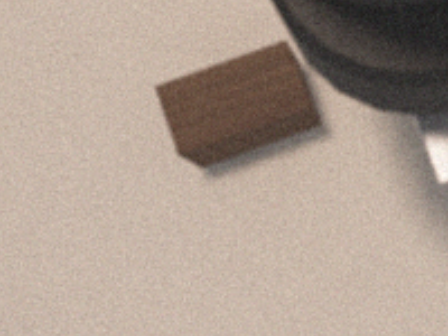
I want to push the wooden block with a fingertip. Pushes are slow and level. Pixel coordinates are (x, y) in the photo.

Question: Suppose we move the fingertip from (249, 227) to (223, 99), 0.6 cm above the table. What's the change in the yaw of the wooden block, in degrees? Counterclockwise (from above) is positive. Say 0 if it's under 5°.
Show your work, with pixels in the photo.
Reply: In the photo, it goes mostly up.
The center of mass is at (242, 106). Projected to the push's height, it's at (247, 111).
The push's line passes left of the center of mass.
Pushing up, left of the center of mass, turns it clockwise.
Answer: -47
